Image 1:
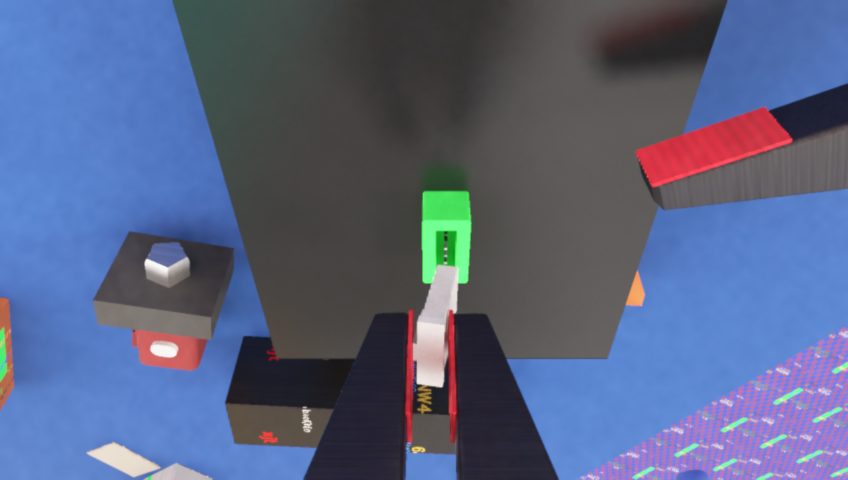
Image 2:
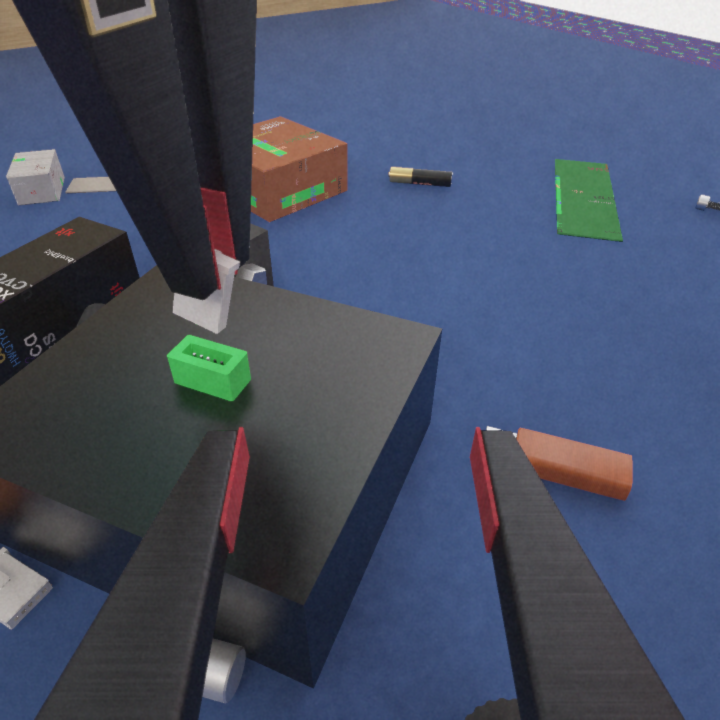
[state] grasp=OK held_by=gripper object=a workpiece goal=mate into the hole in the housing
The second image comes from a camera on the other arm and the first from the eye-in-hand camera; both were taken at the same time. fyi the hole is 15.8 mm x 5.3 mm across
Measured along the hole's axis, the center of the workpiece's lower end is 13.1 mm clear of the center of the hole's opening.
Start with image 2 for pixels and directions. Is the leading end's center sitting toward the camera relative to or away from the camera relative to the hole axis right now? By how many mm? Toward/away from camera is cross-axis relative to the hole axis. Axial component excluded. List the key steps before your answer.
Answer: Image 2: leading end at (199, 320), hole at (207, 354)
Image 1: leading end at (446, 292), hole at (445, 253)
Let g be the gap along the axis, d the offset away from image 2's camera, and s the offset to the right in image 2
s ≈ -0.1 mm
In image 2 it looks 10.2 mm out along the axis: 0.78 g + 0.63 d = 10.2
In image 1 it looks 0.0 mm across the axis (right is positive): -0.77 d - 0.64 s = 0.0
Solving: g = 13.0 mm, d = 0.1 mm
Answer: away, 0.1 mm
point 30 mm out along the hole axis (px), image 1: (448, 350)
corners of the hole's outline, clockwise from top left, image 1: (435, 230), (457, 230), (455, 274), (435, 274)
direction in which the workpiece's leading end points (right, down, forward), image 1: [0.18, -0.52, 0.84]
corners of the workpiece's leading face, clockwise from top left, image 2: (171, 313), (182, 306), (226, 327), (217, 334)
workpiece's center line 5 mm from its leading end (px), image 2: (201, 306)
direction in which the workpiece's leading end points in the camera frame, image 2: [-0.26, 0.78, 0.57]
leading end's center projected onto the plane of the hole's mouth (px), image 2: (206, 354)
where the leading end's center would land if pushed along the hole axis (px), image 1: (445, 253)

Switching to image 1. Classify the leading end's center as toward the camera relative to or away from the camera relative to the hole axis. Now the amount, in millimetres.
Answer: away, 0.1 mm

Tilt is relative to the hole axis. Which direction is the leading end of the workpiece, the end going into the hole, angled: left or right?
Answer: right
